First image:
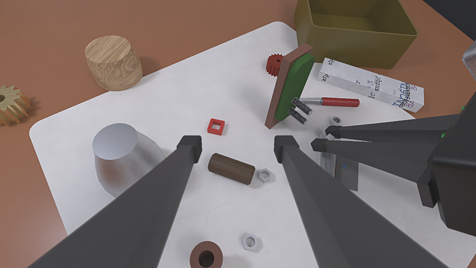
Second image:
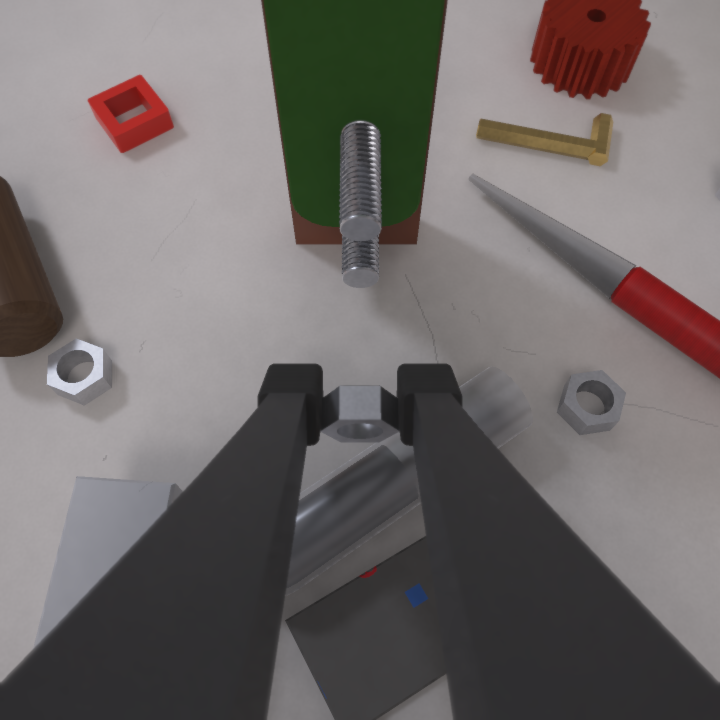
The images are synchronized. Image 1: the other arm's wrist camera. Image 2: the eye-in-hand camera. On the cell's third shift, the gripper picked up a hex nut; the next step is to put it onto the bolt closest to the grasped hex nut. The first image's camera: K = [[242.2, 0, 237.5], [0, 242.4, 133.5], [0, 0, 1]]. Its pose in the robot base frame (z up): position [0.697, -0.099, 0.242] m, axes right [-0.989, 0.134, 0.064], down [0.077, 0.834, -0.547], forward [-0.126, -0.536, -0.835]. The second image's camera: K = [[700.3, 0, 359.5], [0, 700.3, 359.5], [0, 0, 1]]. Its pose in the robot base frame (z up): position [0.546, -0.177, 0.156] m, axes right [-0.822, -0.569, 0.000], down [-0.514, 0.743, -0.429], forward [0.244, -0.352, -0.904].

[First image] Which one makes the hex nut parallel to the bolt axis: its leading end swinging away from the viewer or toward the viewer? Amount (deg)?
0°
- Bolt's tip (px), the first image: (305, 122)
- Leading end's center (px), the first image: (325, 138)
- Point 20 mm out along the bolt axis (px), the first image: (320, 134)
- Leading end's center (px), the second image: (359, 397)
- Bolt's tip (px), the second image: (360, 278)
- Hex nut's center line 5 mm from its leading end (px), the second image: (360, 422)
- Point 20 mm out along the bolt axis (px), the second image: (360, 366)
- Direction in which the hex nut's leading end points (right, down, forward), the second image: [0.00, -0.90, 0.43]
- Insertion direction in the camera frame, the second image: [0.00, -0.90, 0.43]
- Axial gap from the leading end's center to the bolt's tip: 26.4 mm
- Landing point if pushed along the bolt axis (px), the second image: (359, 278)
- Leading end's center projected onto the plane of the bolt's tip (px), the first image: (305, 122)
